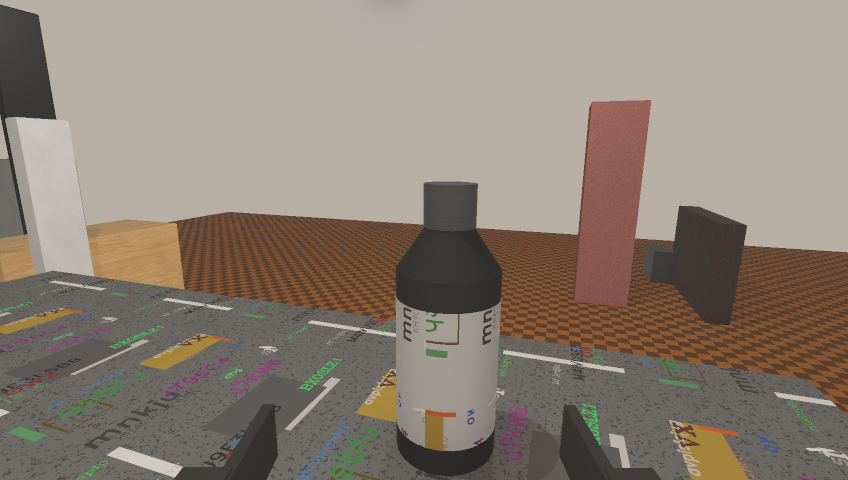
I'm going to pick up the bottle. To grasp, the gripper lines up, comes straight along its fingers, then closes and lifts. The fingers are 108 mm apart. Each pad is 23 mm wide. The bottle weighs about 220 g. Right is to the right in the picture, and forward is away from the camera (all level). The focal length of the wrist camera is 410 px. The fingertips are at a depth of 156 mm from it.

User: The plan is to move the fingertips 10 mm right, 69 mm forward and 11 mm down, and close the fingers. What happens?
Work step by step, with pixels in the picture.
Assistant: Open fingertips: (340, 364) and (536, 365)
Their height above the table: 52 mm
Way in: clear.
The fingers overlap it by 22 mm from their tips.
Width at the pads: 54 mm
Once gripped, the pads press on it about 15° from head-on.
Weight: about 220 g
Center of mass: (447, 340)
The pads can hold that.
Answer: It's held firmly, and lifts cleanly.
